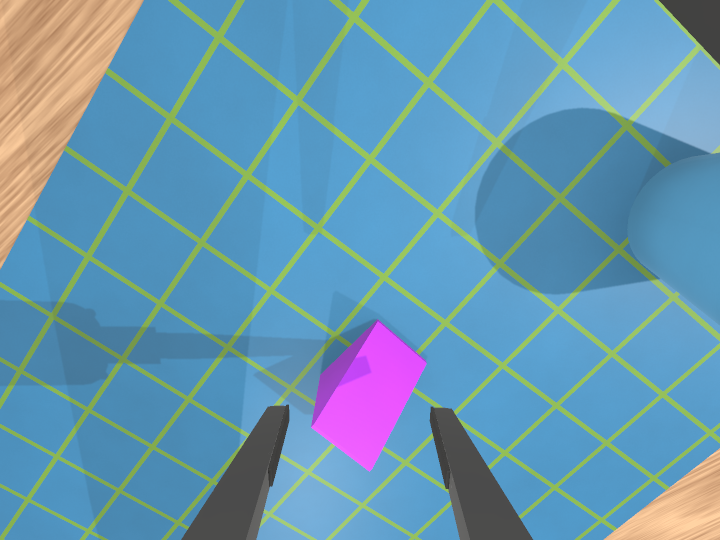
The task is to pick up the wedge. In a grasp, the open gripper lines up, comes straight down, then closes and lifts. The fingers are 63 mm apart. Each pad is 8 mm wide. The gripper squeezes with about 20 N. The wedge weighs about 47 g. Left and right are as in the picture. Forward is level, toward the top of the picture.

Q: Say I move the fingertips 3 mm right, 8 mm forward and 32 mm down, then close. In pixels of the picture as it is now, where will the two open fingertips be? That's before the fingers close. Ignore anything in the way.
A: (304, 360) and (426, 361)

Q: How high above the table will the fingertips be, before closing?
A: 29 mm

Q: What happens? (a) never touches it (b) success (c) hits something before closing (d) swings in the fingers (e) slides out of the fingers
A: a
